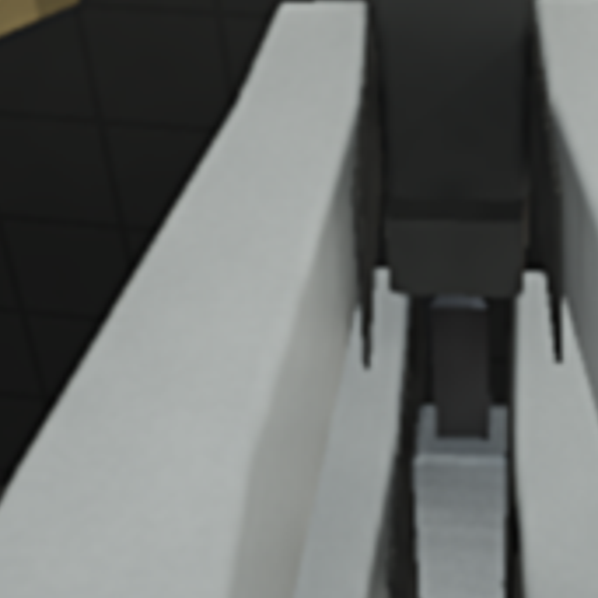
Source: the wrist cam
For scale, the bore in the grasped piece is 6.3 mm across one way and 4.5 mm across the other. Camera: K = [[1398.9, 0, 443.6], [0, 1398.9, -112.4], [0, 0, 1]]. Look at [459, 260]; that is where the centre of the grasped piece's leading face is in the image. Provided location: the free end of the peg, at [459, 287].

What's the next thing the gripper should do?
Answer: It's lined up and straight, so push it straight on.
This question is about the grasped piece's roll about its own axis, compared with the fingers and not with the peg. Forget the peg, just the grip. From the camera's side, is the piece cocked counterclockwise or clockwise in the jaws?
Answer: clockwise
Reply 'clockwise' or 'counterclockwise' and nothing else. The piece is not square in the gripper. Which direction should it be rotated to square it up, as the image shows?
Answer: counterclockwise
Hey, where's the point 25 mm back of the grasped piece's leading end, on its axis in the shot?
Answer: [452, 48]
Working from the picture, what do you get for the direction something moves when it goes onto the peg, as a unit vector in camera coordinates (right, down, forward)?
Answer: [0.03, 0.92, 0.39]
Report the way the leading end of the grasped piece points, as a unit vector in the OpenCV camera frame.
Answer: [0.03, 0.92, 0.39]
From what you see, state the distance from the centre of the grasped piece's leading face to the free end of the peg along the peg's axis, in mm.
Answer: 3.4 mm
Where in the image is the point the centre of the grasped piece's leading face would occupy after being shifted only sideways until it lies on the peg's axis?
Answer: [458, 260]
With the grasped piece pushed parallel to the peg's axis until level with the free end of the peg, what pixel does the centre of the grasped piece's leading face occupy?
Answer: [459, 287]
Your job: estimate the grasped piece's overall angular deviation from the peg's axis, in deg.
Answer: 0°
